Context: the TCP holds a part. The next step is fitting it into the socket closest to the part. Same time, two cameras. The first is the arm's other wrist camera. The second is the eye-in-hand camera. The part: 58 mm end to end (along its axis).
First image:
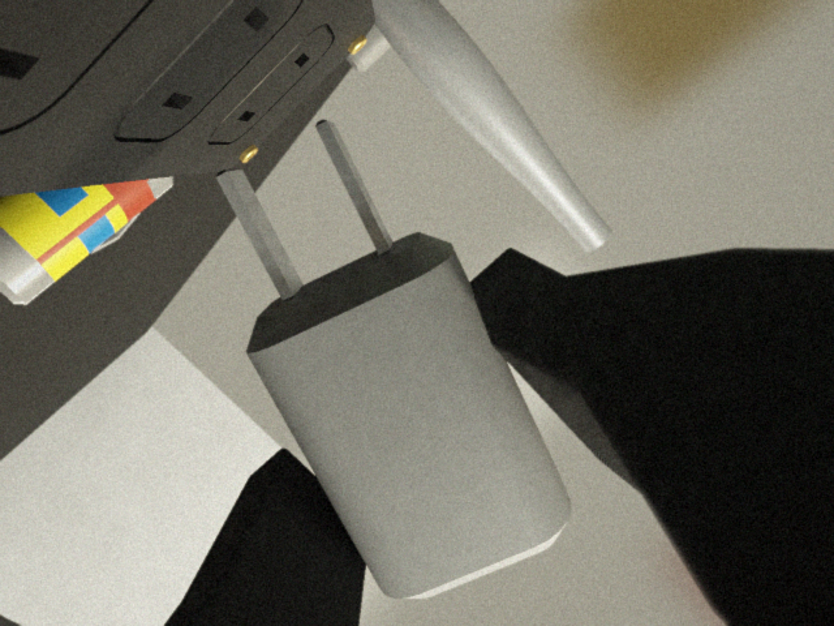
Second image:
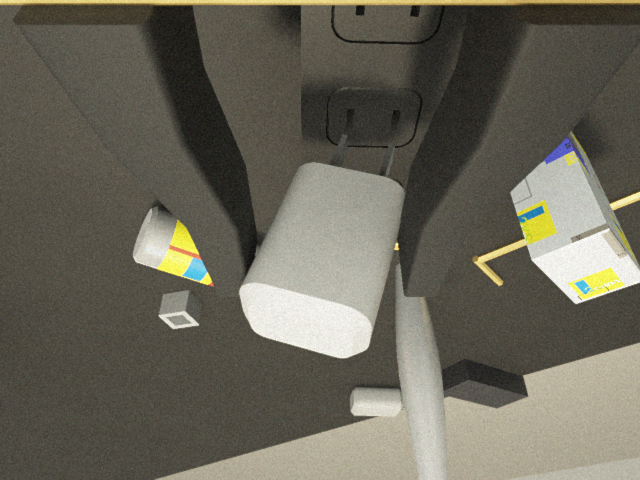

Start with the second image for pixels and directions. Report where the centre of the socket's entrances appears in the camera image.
[372, 119]
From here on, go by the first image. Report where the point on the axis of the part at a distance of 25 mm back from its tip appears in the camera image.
[371, 333]
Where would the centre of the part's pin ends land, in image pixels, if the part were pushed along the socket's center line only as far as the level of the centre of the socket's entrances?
[207, 74]
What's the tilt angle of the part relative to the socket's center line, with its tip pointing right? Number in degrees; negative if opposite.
17
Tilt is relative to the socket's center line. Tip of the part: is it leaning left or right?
Right.
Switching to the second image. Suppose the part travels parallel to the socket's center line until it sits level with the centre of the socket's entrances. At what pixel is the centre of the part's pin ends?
[365, 121]
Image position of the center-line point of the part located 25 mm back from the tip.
[343, 213]
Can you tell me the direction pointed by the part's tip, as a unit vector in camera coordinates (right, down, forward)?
[0.29, -0.74, 0.60]
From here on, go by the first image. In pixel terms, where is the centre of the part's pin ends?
[275, 146]
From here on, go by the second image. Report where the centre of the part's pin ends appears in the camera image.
[367, 147]
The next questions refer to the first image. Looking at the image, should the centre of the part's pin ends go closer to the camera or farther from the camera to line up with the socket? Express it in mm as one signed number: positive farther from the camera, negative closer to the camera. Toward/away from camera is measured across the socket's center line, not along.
-1.1
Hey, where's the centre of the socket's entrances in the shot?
[217, 60]
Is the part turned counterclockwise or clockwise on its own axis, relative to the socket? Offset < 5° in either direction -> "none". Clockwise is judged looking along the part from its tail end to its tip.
none
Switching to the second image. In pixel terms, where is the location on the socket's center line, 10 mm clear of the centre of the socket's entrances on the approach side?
[375, 143]
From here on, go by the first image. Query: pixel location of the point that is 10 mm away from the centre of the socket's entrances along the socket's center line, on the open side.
[281, 129]
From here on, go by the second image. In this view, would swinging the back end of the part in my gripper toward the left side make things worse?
Yes
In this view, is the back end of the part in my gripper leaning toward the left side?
Yes
